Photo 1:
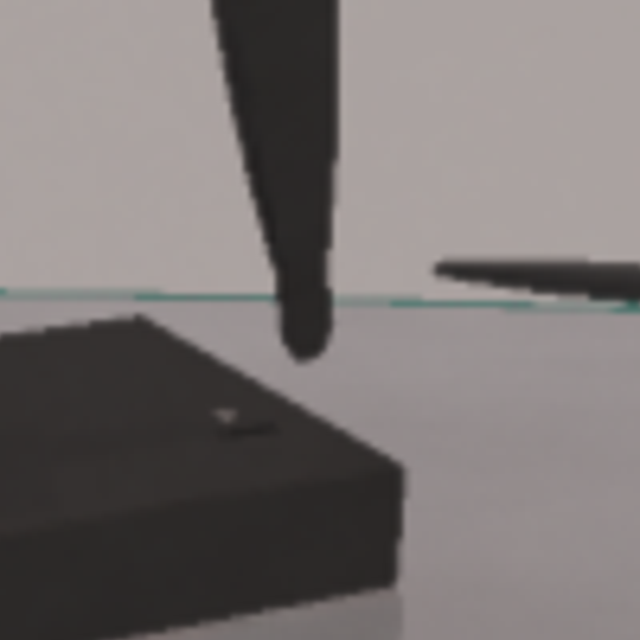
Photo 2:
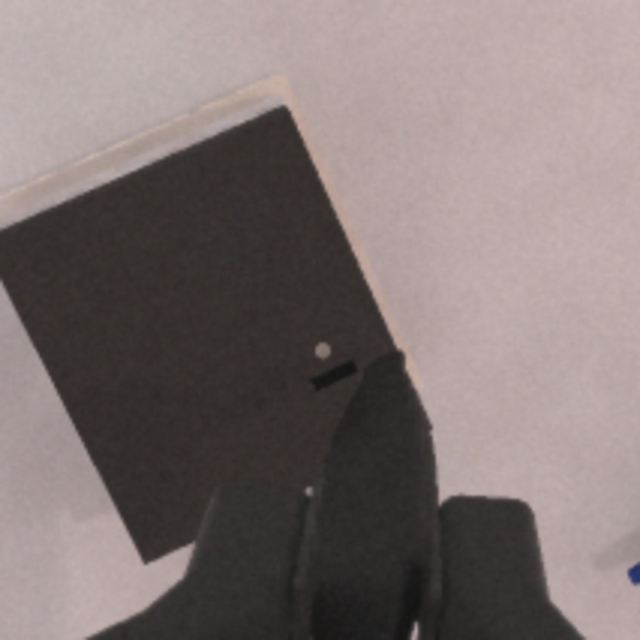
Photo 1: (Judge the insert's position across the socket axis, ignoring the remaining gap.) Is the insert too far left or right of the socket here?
right
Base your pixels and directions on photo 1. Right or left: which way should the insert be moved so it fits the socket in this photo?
left
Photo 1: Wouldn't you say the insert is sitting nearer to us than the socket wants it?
No
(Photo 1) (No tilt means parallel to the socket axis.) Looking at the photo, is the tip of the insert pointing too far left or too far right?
It's pointing too far right.
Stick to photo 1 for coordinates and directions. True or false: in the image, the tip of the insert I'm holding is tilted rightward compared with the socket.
True
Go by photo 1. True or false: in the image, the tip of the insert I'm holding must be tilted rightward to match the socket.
False
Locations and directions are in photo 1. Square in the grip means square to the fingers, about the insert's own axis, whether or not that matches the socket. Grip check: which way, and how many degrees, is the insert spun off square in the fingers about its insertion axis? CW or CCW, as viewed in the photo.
CCW 32°
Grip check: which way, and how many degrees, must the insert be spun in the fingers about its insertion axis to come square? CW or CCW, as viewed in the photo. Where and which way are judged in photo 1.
CW 32°
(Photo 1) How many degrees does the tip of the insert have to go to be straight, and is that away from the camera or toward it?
6°, toward the camera
